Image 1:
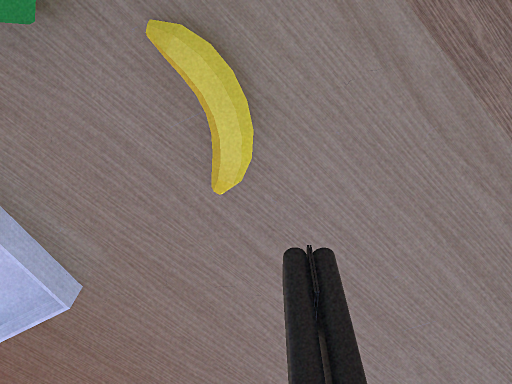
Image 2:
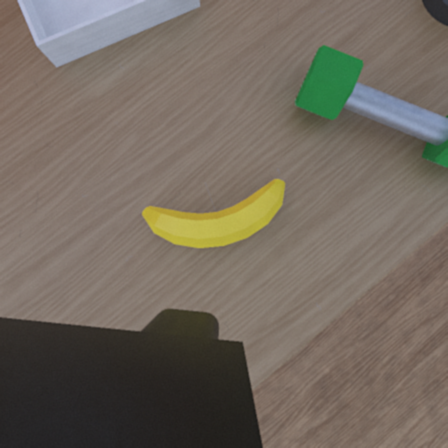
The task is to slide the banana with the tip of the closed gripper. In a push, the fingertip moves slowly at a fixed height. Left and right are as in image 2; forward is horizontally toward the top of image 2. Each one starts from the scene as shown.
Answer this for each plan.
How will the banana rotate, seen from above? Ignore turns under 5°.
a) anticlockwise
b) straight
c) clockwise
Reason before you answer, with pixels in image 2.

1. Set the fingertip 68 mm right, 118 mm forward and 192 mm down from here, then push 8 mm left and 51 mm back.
Center of mass: (218, 220)
Path: (281, 156) to (274, 205)
Looking along the push, its line passes 53 mm left of the center of mass.
Pushing on the left turns it clockwise.
Answer: c

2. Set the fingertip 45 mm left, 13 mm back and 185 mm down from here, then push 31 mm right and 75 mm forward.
Center of mass: (218, 220)
Path: (165, 288) to (198, 210)
Looking along the push, its line passes 21 mm left of the center of mass.
Pushing on the left turns it clockwise.
Answer: c
